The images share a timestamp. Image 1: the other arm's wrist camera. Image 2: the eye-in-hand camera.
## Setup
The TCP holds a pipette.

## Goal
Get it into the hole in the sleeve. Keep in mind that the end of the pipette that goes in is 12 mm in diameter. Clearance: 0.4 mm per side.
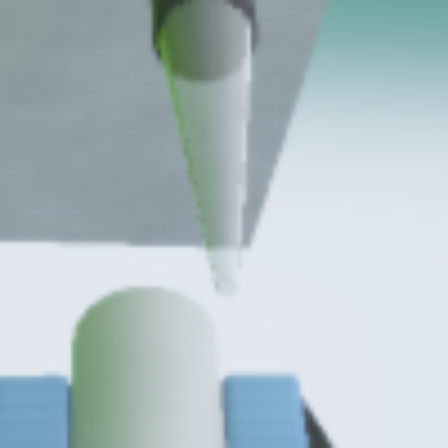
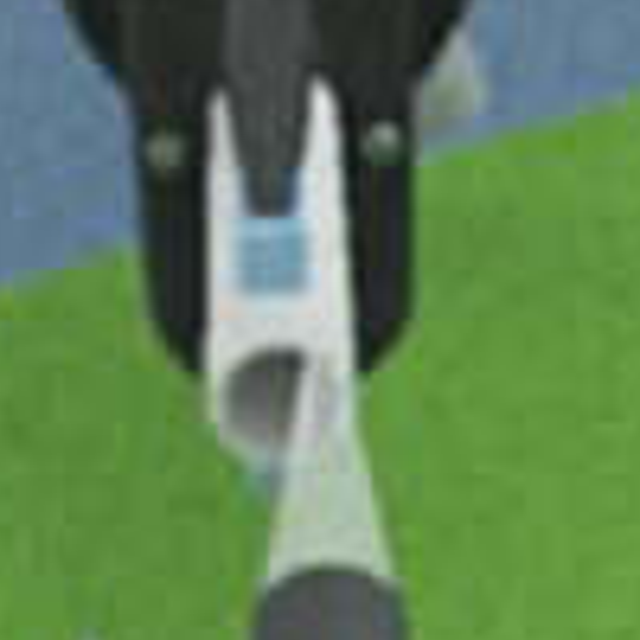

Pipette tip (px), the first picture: (227, 288)
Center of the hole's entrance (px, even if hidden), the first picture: (144, 341)
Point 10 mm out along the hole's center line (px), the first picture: (143, 283)
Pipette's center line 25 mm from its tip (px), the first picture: (215, 159)
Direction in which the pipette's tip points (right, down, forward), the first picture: [-0.01, 0.65, -0.76]
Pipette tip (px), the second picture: (323, 338)
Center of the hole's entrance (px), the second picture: (281, 403)
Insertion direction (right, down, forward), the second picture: [-0.03, -0.65, 0.76]
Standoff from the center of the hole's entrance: 3 mm
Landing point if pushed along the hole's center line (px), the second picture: (322, 325)
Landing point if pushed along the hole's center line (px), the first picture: (228, 306)

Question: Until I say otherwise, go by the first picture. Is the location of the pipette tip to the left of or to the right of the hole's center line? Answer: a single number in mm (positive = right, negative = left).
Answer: 9

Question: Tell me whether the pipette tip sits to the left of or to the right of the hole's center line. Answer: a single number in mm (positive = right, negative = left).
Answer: 9

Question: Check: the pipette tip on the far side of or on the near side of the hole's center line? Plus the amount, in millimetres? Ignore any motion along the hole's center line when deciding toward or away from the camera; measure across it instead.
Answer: 4 mm to the near side

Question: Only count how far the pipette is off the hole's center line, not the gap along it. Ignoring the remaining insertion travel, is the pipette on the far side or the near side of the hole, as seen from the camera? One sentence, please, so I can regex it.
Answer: It is on the near side.

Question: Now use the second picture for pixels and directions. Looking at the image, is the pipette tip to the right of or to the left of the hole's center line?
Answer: Right

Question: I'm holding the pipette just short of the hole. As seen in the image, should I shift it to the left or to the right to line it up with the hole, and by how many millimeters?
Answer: To the left, 5 mm
